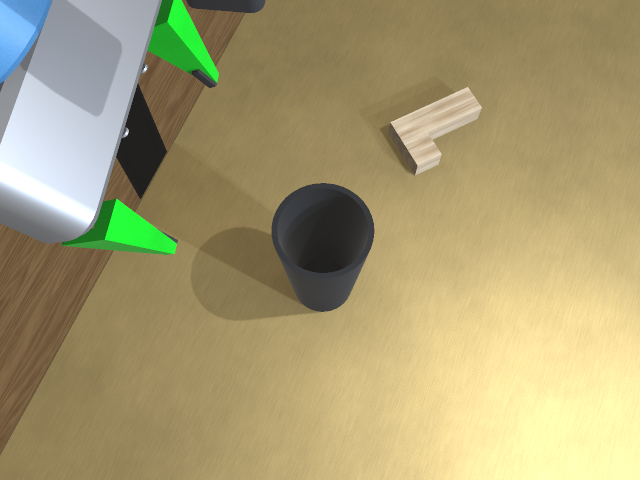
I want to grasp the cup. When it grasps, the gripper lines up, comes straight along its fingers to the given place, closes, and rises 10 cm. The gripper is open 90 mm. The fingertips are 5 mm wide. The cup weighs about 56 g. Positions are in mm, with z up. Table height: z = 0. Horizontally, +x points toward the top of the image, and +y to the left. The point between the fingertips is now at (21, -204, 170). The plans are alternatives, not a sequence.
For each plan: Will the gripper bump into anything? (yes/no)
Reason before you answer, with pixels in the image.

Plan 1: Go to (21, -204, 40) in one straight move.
Path of the gripper's tip: (194, 160) to (226, 248)
Height above the table: 170 mm to 40 mm
Nothing is in the way.
Answer: no

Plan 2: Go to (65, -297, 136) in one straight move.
Path of the gripper's tip: (194, 160) to (368, 121)
Height above the table: 170 mm to 136 mm
Nothing is in the way.
Answer: no

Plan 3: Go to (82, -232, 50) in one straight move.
Path of the gripper's tip: (194, 160) to (268, 163)
Height above the table: 170 mm to 50 mm
Nothing is in the way.
Answer: no
